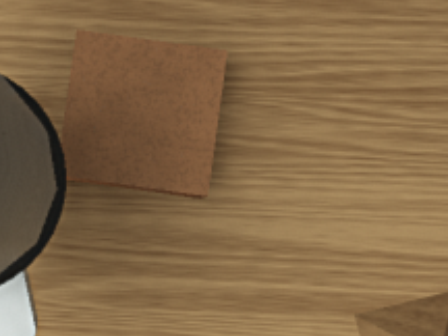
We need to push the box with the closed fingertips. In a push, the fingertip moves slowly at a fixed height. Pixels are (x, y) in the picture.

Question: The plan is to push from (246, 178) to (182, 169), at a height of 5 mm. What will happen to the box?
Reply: It slides, and turns clockwise by about 5° (seen from above).
